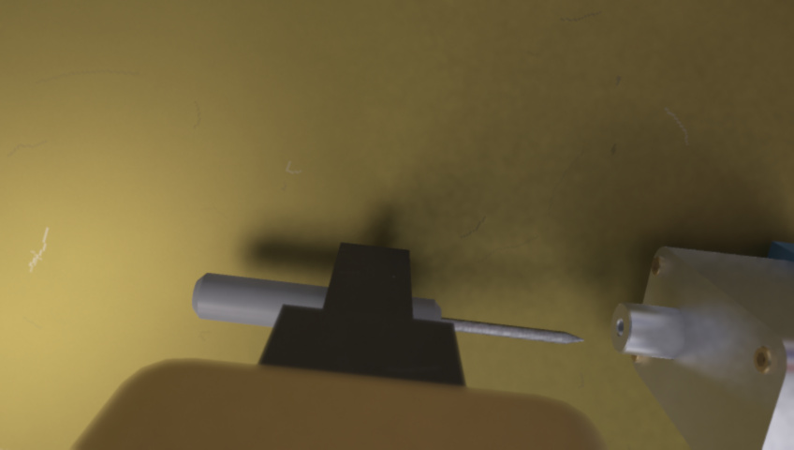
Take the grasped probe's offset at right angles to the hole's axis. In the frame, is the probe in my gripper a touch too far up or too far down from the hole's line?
down

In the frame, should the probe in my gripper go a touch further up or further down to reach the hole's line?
up

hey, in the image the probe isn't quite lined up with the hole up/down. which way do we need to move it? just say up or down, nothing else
up

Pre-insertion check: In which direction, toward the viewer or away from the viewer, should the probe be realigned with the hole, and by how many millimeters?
Toward the viewer, 10.8 mm

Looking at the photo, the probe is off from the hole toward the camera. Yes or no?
No
